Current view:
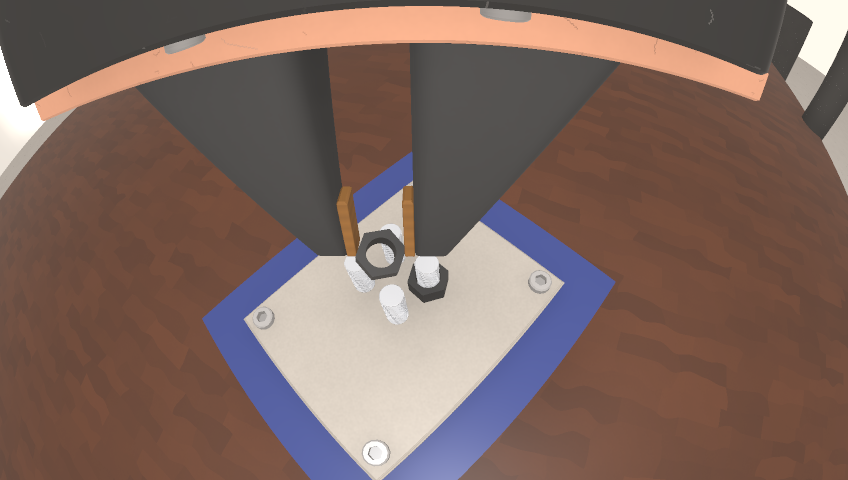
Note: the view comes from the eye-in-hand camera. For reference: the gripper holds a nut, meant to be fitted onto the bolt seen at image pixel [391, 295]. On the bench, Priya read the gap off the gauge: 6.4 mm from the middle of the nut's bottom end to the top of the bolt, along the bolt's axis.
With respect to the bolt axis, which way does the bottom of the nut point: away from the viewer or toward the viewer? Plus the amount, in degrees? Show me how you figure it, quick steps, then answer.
Bottom at (379, 257)
10 mm back along its center line: (382, 246)
If it were straight, that would be at (371, 232)
The difference has a component of 15.0 px toward the viewer
At about 4.1 px/mm, that's 15.0 / 4.1 = 3.7 mm
Its back end leans asin(3.7 / 10) = 22° that way, so its bottom points away from the viewer
Answer: away, 22 deg
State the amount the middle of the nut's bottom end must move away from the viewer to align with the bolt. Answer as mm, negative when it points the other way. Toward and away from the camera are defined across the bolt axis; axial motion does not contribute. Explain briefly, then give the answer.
Bottom at (379, 257), bolt at (391, 295)
Gap along the axis ≈ 6.4 mm
Pushed straight on, it lands at (384, 271)
Its miss has a component of 25.0 px away from the viewer
Scale that way ≈ 3.75 px/mm
Offset = 25.0 / 3.75 = 6.7 mm
Answer: -6.7
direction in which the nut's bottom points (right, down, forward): [-0.17, 0.26, 0.95]
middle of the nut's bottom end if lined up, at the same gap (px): (387, 282)
